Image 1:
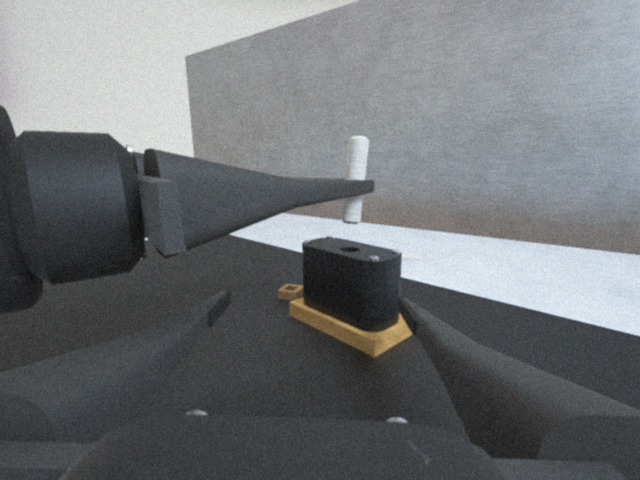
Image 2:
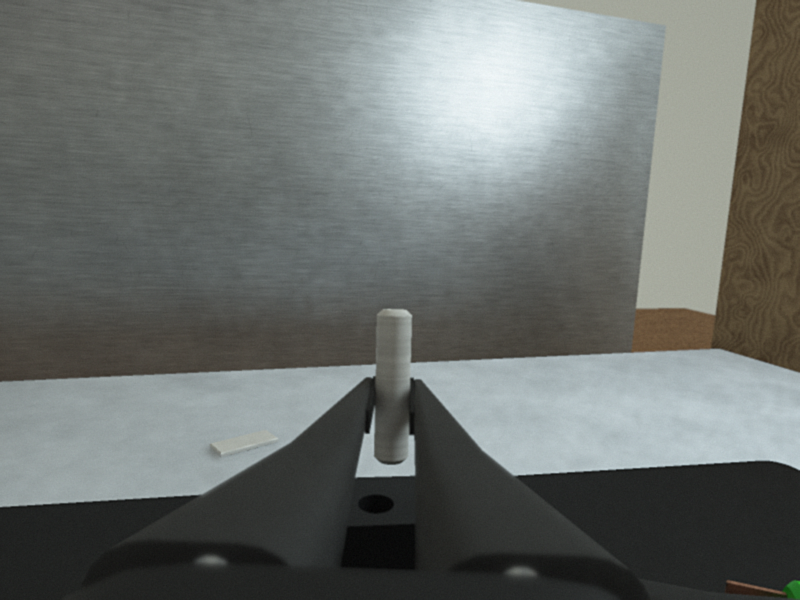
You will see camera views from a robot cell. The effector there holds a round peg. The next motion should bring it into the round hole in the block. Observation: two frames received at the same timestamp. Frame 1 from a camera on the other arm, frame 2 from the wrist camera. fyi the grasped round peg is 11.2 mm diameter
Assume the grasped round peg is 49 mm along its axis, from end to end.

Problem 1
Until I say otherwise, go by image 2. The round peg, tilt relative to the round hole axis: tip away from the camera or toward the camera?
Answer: Toward
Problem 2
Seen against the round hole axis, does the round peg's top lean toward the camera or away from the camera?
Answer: Away
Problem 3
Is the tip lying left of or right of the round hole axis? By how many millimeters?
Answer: Right, 4 mm
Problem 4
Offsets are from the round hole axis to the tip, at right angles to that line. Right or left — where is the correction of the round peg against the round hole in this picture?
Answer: Left
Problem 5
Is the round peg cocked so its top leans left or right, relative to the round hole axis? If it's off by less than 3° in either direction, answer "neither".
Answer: neither
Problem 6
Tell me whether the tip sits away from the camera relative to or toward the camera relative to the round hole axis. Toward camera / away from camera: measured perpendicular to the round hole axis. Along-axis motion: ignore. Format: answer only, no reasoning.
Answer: Toward
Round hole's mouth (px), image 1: [349, 249]
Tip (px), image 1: [350, 223]
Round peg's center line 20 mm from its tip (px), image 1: [353, 189]
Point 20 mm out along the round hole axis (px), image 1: [350, 217]
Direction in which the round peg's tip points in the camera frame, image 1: [-0.09, 0.98, 0.15]
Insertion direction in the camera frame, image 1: [0.01, 0.97, 0.23]
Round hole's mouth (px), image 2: [376, 503]
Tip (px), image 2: [390, 461]
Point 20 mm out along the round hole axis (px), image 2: [377, 447]
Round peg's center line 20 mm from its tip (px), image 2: [392, 399]
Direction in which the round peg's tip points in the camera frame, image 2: [-0.02, 1.00, 0.03]
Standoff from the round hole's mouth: 17 mm
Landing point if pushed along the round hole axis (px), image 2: [389, 510]
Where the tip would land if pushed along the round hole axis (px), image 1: [349, 251]
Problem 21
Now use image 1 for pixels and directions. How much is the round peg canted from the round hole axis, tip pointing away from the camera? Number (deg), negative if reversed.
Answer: -5
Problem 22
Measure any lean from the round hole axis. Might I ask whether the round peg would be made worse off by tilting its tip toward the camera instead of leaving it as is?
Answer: Yes
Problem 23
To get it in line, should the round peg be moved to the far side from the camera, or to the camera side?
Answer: To the far side from the camera, 6 mm.
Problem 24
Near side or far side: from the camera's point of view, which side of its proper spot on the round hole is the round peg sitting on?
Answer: Near side
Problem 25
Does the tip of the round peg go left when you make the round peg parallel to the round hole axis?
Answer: No
